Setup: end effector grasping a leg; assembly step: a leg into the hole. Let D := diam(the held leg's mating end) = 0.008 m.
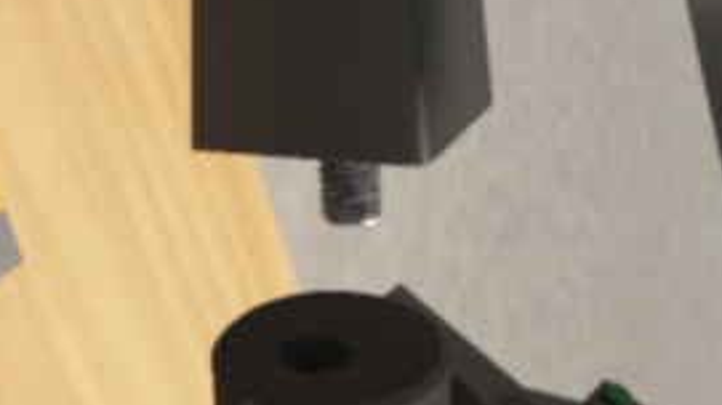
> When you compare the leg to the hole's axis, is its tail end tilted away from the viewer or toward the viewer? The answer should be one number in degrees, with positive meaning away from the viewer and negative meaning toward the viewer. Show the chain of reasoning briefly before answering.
Leading end at [351, 217]
20 mm back along its center line: [344, 62]
If it were straight, that would be at [349, 66]
The difference has a component of 5.3 px away from the viewer
At about 2.61 px/mm, that's 5.3 / 2.61 = 2.0 mm
Its tail end leans asin(2.0 / 20) = 6° that way, so its leading end points toward the viewer
Answer: +6
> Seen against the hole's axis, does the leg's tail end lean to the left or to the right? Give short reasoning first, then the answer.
Leading end at [351, 217]
20 mm back along its center line: [344, 62]
If it were straight, that would be at [349, 66]
The difference has a component of 4.4 px to the left
At about 8.24 px/mm, that's 4.4 / 8.24 = 0.5 mm
Its tail end leans asin(0.5 / 20) = 1° that way, so its leading end points to the right
Answer: left
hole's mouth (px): [316, 351]
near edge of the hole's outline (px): [315, 370]
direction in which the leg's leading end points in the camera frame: [0.06, 0.96, 0.26]
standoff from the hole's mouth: 19.0 mm
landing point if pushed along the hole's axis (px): [353, 348]
